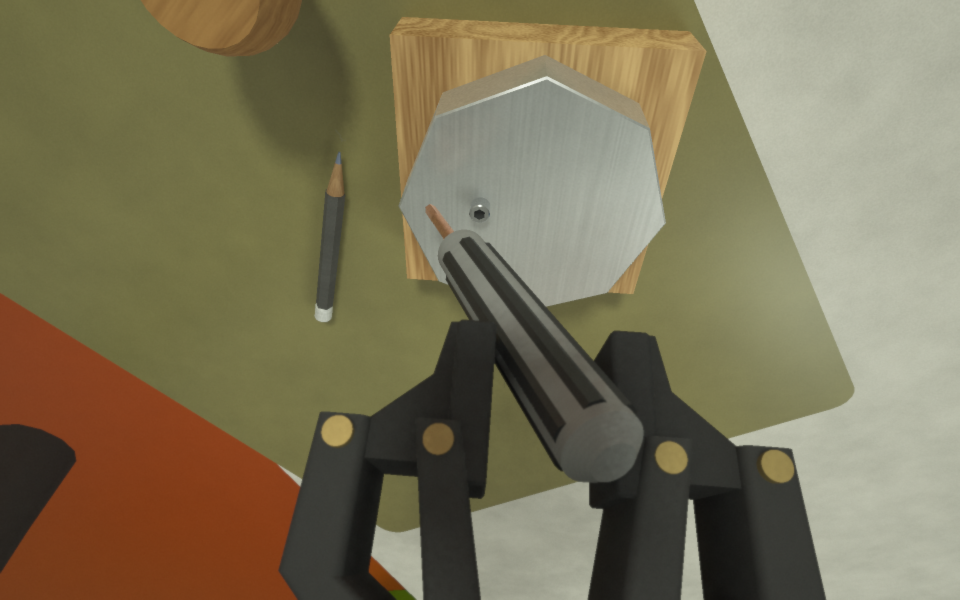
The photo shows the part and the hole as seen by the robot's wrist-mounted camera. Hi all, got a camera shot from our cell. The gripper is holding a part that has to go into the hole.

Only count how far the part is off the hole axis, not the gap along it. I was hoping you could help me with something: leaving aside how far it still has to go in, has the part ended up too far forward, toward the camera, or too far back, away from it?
forward
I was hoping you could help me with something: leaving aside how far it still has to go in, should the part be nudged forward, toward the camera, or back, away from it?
back
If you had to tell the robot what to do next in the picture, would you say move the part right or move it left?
I'd say move it right.
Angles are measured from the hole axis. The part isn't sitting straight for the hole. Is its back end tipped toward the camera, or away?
Toward
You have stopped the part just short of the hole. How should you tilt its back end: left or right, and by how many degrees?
Left, 18°
